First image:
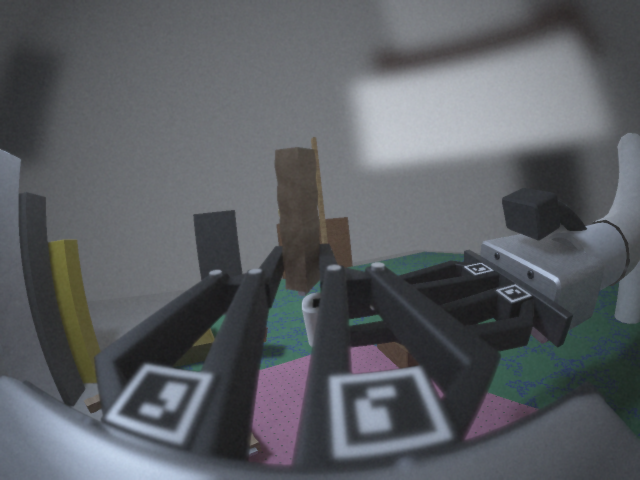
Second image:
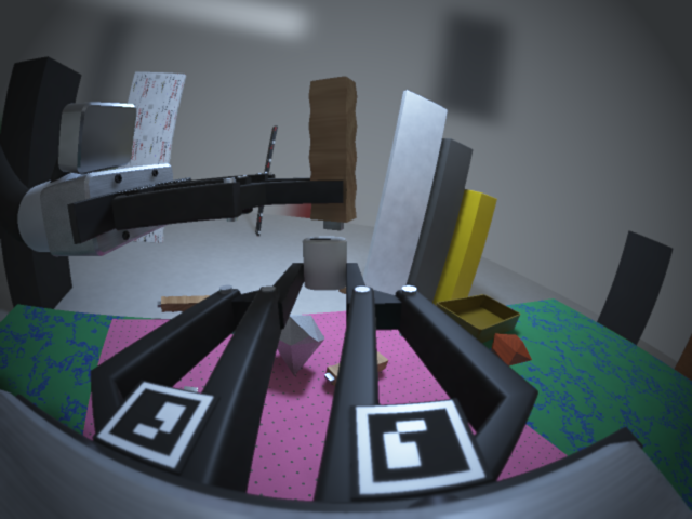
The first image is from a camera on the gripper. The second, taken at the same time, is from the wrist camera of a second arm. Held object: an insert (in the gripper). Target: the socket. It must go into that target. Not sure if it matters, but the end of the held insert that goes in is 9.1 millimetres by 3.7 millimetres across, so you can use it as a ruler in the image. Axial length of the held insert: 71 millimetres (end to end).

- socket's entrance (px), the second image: [320, 239]
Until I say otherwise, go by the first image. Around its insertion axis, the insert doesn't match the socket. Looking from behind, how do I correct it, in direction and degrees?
Counter-clockwise by 23°
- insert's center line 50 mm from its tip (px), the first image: [298, 193]
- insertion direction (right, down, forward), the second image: [0.00, 0.97, 0.26]
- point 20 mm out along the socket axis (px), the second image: [319, 195]
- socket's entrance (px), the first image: [316, 302]
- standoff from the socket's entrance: 4 mm
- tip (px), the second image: [333, 229]
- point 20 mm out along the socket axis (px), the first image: [310, 265]
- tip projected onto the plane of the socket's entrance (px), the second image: [333, 237]
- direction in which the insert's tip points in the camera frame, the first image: [0.05, 0.97, 0.25]
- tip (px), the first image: [305, 292]
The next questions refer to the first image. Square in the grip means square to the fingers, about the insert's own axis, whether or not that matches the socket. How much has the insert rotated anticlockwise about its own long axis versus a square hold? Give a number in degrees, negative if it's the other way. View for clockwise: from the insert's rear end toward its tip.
-23
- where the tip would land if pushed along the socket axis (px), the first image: [306, 298]
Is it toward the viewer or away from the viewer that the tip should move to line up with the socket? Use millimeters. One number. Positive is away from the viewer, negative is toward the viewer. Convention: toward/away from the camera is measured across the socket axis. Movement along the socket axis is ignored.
-6
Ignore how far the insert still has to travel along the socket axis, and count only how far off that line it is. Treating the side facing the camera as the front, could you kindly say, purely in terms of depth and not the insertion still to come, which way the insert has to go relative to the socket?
Toward the front
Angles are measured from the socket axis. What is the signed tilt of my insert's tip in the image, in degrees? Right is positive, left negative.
-5°
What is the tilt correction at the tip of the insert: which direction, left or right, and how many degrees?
Right, 5°
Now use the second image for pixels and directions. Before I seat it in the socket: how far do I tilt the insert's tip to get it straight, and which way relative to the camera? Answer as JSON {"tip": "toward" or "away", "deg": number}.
{"tip": "toward", "deg": 5}
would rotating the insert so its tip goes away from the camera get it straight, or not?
no
